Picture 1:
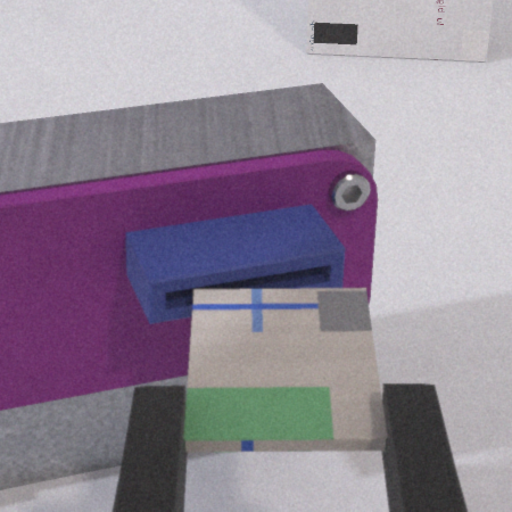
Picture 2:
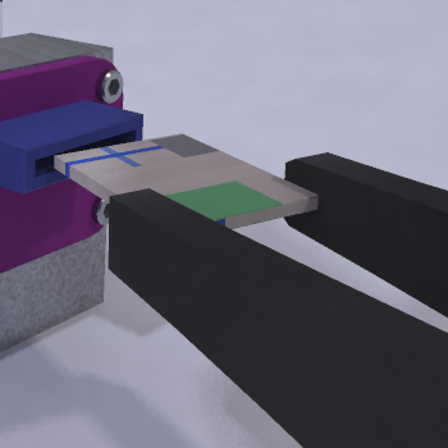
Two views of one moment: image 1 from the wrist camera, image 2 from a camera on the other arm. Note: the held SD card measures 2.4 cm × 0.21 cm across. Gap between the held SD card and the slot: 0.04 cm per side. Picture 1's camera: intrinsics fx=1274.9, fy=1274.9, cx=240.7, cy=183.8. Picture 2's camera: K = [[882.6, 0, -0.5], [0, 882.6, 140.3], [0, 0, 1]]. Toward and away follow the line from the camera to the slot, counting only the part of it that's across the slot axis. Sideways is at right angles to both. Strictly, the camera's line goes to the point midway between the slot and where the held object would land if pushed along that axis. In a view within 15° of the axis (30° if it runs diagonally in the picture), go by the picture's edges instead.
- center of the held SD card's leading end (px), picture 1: (280, 294)
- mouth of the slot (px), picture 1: (249, 287)
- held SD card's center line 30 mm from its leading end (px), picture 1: (285, 434)
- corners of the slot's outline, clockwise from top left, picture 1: (165, 292), (331, 264), (330, 281), (165, 309)
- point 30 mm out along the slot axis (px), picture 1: (328, 415)
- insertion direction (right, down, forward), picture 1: [-0.32, -0.46, 0.83]
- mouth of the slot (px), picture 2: (88, 152)
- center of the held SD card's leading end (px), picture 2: (119, 149)
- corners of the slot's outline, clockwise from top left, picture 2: (35, 160), (136, 129), (135, 145), (34, 177)
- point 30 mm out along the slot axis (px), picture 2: (249, 200)
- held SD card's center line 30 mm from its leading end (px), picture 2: (238, 213)
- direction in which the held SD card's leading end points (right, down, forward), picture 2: [-0.41, -0.27, 0.87]
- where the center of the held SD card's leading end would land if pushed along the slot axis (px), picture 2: (100, 144)
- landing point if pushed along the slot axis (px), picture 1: (270, 279)
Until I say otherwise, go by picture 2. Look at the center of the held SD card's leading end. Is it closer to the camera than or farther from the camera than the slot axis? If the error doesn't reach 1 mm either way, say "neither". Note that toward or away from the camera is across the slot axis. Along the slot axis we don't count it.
farther
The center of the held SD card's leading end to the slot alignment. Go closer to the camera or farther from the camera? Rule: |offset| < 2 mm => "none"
closer
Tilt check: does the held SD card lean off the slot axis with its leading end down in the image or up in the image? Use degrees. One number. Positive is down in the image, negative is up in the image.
-7
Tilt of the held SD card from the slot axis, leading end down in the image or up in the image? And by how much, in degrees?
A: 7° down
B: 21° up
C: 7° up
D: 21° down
C
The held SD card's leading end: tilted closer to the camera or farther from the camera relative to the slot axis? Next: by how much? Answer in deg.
farther, 17°
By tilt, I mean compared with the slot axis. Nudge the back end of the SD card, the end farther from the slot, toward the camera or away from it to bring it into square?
Away from it
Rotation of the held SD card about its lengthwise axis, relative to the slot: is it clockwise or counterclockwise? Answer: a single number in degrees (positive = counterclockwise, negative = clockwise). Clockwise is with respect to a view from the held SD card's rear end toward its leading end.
2
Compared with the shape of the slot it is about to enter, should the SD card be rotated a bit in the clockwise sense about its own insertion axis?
Yes
